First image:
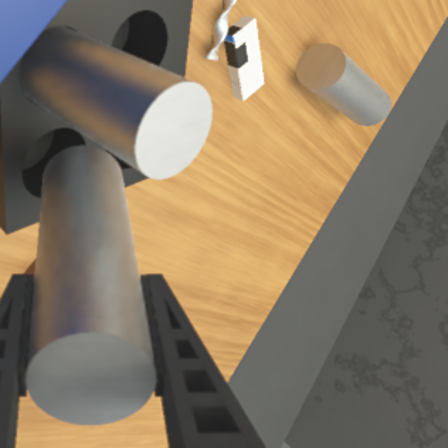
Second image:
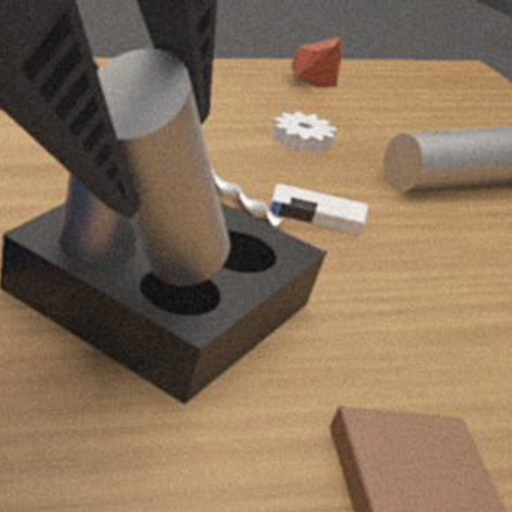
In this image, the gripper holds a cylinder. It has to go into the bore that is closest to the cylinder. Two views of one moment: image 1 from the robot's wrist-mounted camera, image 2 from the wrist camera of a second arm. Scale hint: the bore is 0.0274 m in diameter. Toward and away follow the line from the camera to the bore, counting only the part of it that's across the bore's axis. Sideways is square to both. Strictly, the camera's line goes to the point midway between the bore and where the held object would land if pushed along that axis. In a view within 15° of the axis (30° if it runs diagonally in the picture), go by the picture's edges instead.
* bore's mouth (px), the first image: (55, 163)
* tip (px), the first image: (82, 180)
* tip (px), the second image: (187, 248)
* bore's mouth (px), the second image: (180, 290)
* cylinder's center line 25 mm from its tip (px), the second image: (173, 207)
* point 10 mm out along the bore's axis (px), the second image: (186, 265)
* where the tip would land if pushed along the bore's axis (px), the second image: (177, 288)
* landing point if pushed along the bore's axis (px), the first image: (56, 160)
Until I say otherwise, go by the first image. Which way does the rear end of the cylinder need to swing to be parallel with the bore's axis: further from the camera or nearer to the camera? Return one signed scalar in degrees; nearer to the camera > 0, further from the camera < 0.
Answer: -25.9
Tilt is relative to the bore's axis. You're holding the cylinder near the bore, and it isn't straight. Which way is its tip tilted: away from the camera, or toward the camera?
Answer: away
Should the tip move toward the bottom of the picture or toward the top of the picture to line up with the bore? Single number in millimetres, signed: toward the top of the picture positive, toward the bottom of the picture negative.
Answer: -1.0
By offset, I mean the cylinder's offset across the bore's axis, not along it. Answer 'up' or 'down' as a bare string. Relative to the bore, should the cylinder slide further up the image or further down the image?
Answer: down
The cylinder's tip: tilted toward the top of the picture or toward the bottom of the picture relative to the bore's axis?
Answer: up
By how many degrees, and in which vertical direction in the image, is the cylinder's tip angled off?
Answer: 23.9° up
